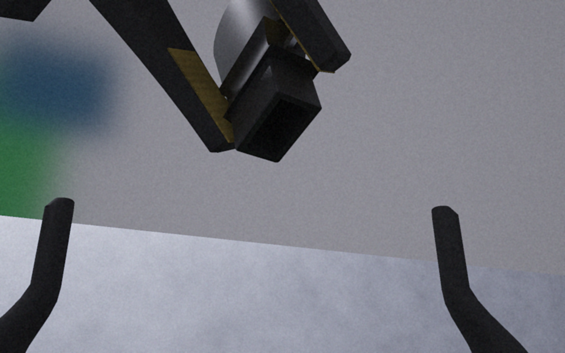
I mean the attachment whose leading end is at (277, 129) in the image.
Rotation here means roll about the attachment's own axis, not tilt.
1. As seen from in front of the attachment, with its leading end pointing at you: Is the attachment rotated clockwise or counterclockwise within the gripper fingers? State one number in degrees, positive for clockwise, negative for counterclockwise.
-18
